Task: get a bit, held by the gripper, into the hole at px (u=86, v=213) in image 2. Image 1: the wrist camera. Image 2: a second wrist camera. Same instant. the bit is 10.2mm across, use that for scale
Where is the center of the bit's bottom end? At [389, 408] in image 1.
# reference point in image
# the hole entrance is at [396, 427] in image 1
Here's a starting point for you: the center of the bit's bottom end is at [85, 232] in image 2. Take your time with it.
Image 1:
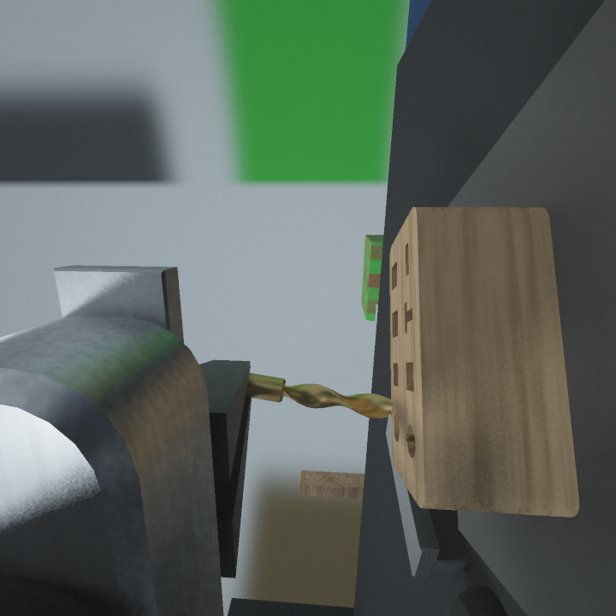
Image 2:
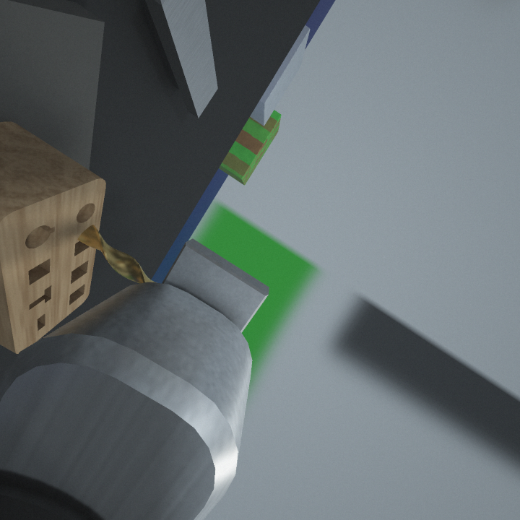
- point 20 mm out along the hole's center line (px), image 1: [349, 425]
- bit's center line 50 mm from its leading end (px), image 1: [274, 389]
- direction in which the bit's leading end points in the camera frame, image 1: [0.99, 0.16, -0.02]
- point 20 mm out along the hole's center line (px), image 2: [123, 236]
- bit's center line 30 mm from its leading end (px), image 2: [134, 272]
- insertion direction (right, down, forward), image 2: [-0.84, -0.54, -0.07]
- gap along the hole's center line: 3 mm
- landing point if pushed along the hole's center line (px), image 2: [79, 228]
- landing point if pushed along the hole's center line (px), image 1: [397, 409]

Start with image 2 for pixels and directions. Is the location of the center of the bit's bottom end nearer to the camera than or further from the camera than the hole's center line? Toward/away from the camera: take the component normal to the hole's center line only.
further

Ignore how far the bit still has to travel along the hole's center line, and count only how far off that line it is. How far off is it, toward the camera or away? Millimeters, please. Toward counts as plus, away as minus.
-4 mm

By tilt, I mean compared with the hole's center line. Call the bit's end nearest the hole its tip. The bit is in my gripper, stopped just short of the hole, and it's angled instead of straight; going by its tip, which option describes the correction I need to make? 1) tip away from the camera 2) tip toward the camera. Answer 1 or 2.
1

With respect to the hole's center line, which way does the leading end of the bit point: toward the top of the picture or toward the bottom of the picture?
up
